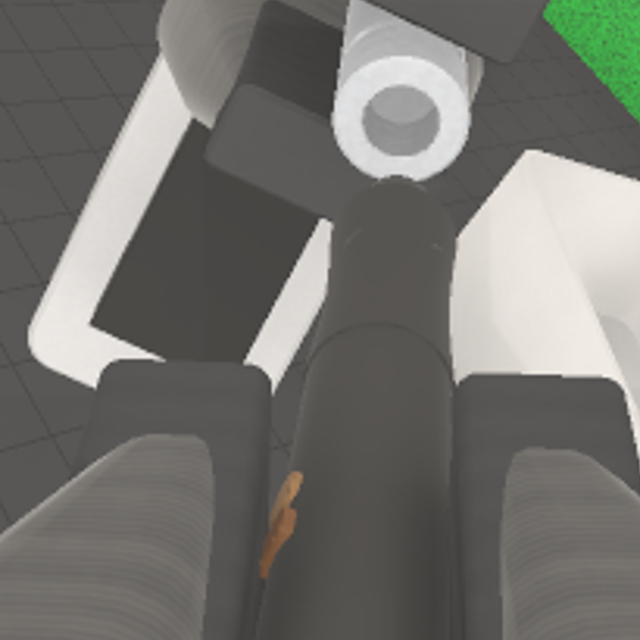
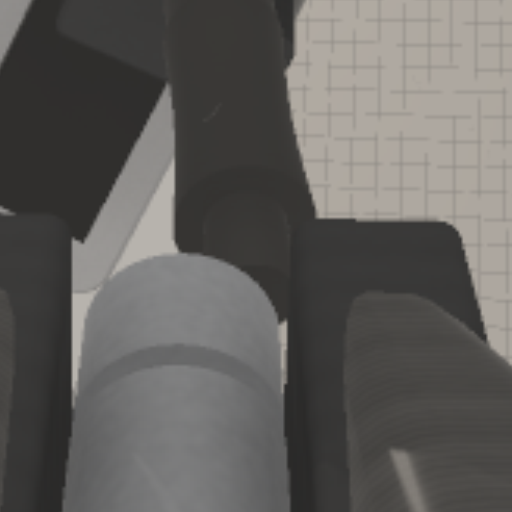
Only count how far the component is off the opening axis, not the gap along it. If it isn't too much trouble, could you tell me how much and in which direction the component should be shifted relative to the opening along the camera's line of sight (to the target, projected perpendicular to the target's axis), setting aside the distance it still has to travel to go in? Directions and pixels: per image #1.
4.8 mm toward the camera
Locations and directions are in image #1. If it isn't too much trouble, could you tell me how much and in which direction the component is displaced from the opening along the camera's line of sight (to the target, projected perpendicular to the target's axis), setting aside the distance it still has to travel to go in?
4.8 mm away from the camera
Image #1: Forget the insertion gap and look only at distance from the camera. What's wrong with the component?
Too far from the camera.
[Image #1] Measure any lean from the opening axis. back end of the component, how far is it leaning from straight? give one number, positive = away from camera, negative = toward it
-4°
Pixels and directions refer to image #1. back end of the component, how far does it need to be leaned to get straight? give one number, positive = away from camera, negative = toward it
+4°
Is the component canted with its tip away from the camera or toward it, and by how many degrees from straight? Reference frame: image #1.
Tip away from the camera, 4°
